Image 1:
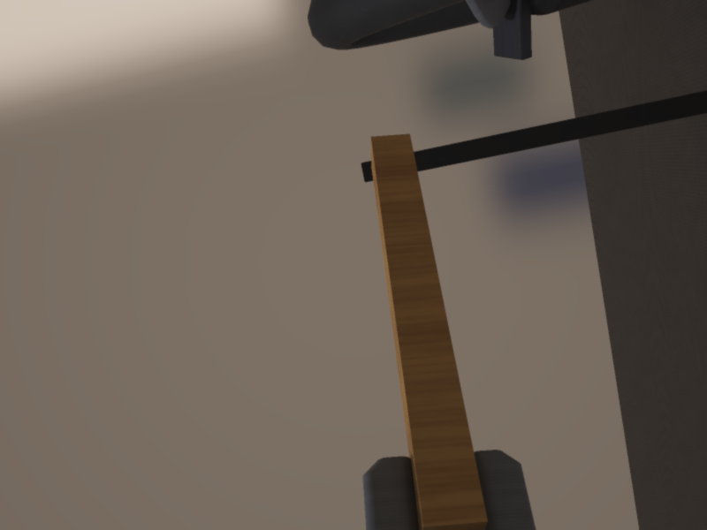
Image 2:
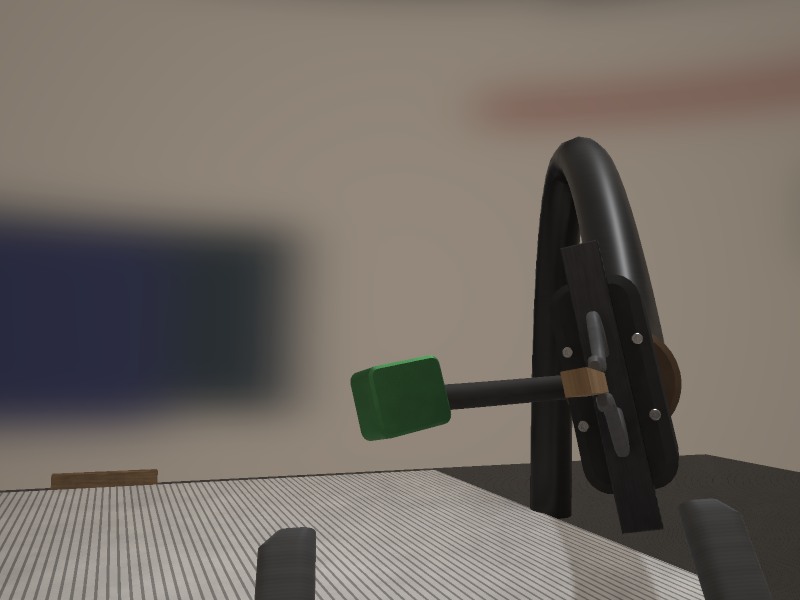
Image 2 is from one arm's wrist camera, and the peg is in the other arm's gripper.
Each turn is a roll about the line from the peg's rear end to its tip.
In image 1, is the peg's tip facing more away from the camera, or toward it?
away

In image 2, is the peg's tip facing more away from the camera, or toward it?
toward
